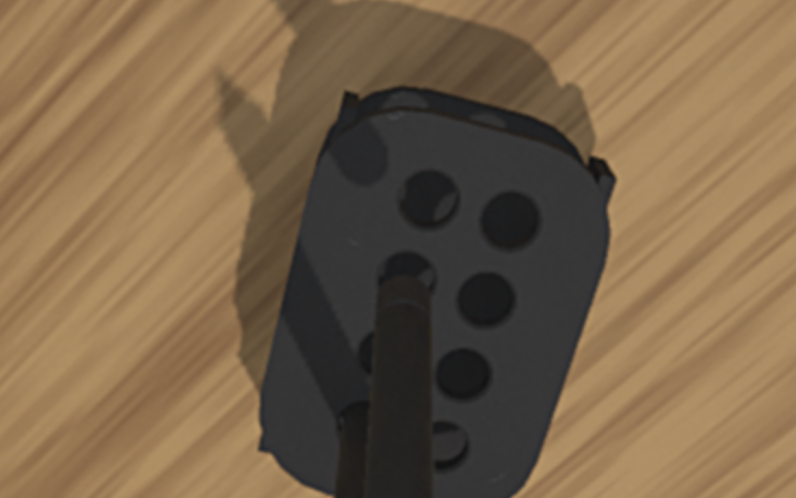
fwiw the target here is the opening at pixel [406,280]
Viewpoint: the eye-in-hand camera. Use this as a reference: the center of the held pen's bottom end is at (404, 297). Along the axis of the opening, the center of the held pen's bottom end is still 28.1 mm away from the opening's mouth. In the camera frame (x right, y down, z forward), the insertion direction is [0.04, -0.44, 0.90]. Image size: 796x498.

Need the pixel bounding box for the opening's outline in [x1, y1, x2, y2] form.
[378, 252, 434, 306]
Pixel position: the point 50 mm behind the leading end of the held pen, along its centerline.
(399, 473)
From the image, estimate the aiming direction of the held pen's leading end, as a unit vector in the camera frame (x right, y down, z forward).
[0.05, -0.59, 0.81]
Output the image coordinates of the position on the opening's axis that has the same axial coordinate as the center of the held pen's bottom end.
(406, 329)
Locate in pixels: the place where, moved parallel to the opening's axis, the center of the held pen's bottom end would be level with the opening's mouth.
(404, 251)
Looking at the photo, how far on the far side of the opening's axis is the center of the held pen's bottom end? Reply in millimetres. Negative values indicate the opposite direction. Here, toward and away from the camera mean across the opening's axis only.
-5.4
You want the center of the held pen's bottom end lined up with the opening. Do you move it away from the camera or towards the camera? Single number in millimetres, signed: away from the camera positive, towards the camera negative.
5.4
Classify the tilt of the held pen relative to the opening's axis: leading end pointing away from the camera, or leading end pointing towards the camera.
Towards
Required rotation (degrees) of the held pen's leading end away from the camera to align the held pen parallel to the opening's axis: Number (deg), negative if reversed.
10.1
